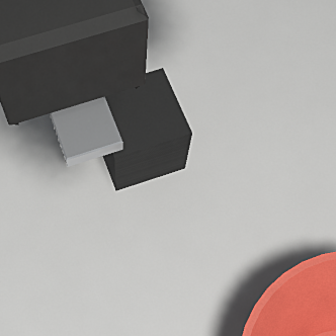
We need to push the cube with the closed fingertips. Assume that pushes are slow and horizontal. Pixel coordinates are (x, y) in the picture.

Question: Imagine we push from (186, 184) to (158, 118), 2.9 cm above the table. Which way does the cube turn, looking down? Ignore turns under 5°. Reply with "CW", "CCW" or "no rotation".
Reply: CCW
